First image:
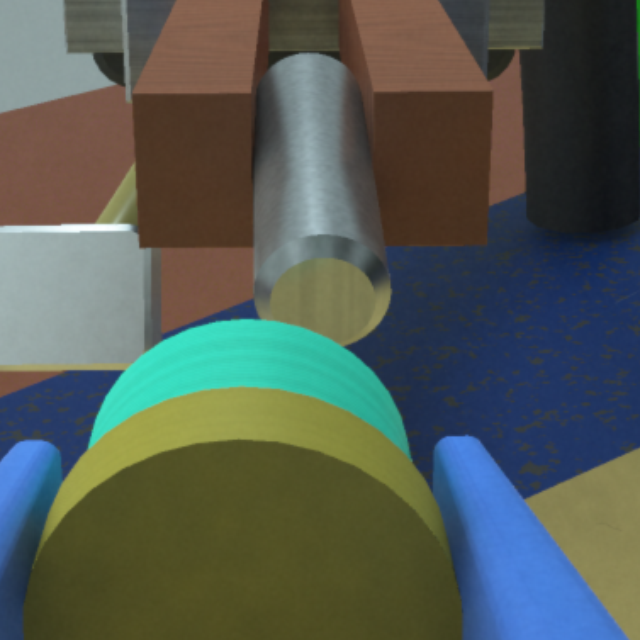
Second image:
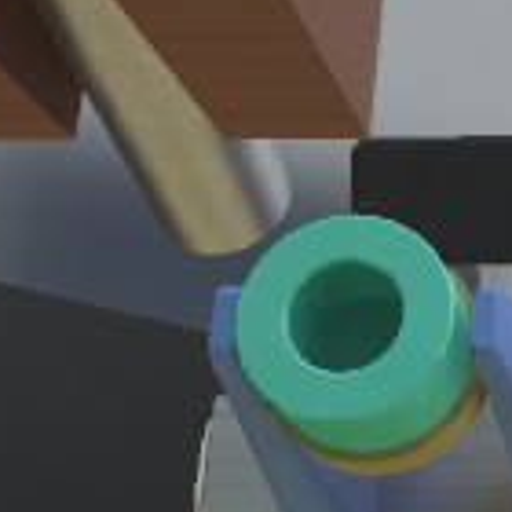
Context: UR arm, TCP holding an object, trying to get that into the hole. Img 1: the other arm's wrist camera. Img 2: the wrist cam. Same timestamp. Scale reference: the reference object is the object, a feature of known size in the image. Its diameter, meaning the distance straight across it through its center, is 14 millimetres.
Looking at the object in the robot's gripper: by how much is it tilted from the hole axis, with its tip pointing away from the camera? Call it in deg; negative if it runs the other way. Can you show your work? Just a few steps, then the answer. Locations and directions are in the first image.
Tip at (322,302)
30 mm back along its center line: (312,163)
If it were straight, that would be at (314,209)
The difference has a component of 48.4 px nearer to the camera
At about 7.94 px/mm, that's 48.4 / 7.94 = 6.1 mm
Its back end leans asin(6.1 / 30) = 12° that way, so its tip points further from the camera
Final answer: 12

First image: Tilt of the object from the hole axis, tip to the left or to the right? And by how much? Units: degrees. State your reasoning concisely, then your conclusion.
Tip at (322,302)
30 mm back along its center line: (312,163)
If it were straight, that would be at (314,209)
The difference has a component of 1.4 px to the left
At about 8.3 px/mm, that's 1.4 / 8.3 = 0.2 mm
Its back end leans asin(0.2 / 30) = 0° that way
Final answer: 0 degrees

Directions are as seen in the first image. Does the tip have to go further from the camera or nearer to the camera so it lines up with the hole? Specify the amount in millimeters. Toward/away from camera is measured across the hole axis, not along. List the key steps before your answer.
The first image: tip at (322,302), hole at (249,464)
The second image: tip at (228,207), hole at (343,315)
Let g be the gap along the axis, d the offset away from the first image's camera, and s the offset to the right in the first image
s ≈ 7.1 mm
In the first image it looks 16.4 mm out along the axis: 0.48 g - 0.88 d + 0.06 s = 16.4
In the second image it looks -2.5 mm across the axis (right is positive): -0.66 d - 0.76 s = -2.5
Solving: g = 25.2 mm, d = -4.4 mm
Final answer: 4.4 mm further
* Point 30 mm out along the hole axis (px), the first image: (254,325)
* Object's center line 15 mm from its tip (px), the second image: (188,126)
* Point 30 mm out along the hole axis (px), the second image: (276,230)
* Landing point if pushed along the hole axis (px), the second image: (290,281)
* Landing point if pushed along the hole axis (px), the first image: (332,415)

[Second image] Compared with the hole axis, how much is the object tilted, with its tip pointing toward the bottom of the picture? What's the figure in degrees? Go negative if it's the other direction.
12

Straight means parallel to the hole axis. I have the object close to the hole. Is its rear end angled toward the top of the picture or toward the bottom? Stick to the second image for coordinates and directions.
Top

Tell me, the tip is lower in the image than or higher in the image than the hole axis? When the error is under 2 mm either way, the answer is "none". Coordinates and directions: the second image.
Higher

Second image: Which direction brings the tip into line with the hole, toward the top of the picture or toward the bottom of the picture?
Down
